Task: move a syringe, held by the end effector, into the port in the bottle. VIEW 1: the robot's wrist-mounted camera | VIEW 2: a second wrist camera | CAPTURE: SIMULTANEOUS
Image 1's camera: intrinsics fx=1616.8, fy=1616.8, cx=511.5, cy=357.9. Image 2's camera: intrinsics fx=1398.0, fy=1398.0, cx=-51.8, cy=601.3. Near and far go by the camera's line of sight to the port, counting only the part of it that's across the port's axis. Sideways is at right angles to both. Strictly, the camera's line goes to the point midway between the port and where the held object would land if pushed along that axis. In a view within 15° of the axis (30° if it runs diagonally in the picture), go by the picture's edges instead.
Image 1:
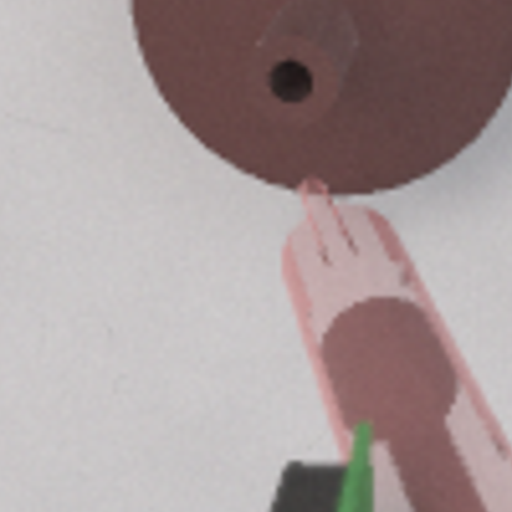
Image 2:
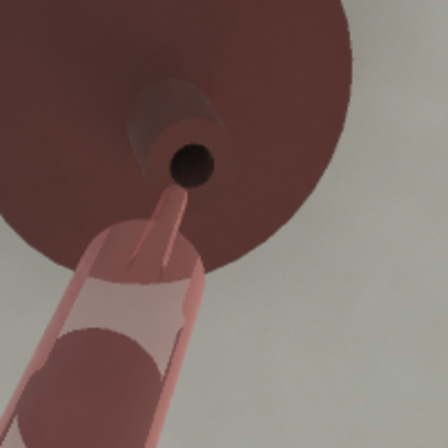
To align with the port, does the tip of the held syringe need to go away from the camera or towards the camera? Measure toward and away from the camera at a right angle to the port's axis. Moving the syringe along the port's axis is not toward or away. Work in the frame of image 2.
away
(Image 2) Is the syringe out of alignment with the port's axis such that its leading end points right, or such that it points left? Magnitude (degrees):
right, 14.5 degrees
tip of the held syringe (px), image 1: [311, 189]
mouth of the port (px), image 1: [290, 81]
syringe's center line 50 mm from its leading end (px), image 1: [386, 364]
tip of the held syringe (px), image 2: [174, 197]
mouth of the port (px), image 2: [192, 166]
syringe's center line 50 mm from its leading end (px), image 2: [93, 399]
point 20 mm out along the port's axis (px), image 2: [217, 213]
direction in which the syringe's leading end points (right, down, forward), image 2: [0.26, -0.56, 0.79]
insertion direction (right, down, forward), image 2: [0.00, -0.54, 0.84]
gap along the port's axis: 27.5 mm
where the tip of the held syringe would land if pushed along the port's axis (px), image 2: [145, 133]
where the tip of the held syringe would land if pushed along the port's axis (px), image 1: [341, 114]
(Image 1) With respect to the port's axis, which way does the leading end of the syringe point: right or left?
left
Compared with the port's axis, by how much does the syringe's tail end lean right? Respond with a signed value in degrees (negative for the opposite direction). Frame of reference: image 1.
12.7
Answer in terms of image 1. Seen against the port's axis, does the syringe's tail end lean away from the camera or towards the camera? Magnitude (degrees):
towards, 8.9 degrees
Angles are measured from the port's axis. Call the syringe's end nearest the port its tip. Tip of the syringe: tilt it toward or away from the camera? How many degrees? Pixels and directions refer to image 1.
Toward, 8.9°
